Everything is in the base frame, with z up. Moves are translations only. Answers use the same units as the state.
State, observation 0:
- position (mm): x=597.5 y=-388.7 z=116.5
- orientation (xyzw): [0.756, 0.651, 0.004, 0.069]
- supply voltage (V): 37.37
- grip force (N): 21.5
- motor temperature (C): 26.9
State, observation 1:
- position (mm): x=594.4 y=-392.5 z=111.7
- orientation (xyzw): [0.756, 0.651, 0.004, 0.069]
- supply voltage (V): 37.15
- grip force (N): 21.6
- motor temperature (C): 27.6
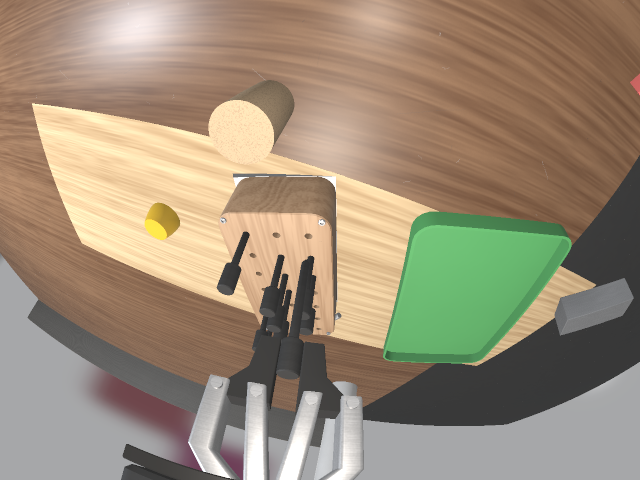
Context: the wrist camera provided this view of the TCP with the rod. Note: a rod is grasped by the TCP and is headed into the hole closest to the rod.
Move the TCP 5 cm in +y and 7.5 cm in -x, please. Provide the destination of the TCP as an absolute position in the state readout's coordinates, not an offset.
x=519.4 y=-342.5 z=111.7
